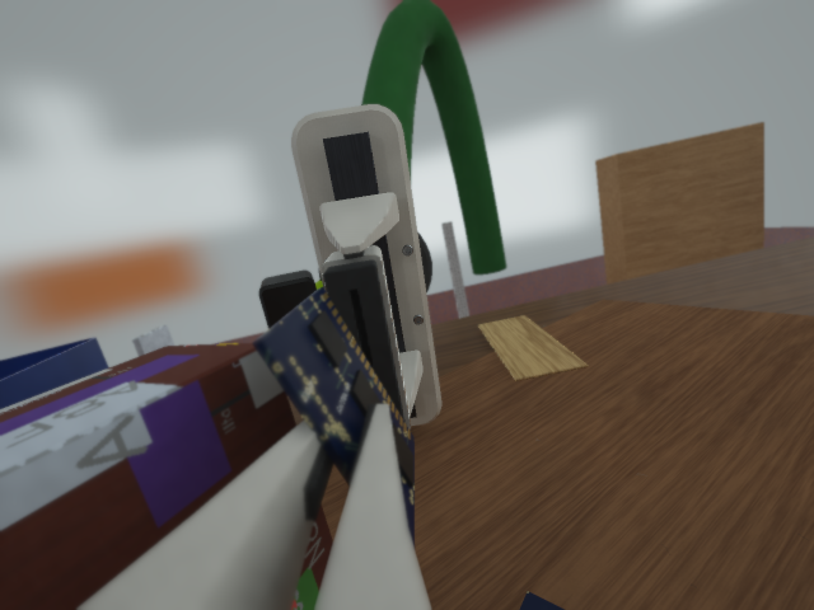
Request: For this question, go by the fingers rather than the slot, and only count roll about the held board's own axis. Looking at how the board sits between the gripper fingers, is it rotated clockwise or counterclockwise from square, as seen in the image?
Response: Counterclockwise
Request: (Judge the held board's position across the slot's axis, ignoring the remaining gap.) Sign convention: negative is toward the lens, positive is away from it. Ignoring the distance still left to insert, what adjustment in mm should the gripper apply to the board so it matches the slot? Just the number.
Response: 6.0
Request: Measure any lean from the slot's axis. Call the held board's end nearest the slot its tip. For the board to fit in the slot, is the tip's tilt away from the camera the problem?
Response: Yes
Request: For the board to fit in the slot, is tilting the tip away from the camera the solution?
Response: No
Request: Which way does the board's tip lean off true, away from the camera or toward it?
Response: Away
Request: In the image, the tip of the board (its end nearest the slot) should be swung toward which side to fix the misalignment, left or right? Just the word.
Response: left
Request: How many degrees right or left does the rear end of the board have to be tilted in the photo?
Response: 5° right.
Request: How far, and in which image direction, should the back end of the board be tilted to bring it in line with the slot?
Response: 5° to the right
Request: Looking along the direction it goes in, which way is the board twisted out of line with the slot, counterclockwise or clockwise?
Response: It's twisted 20° counterclockwise out of line.
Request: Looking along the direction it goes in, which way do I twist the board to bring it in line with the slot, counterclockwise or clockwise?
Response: Twist it 20° clockwise.
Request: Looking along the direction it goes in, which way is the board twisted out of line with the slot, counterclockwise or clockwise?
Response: It's twisted 20° counterclockwise out of line.
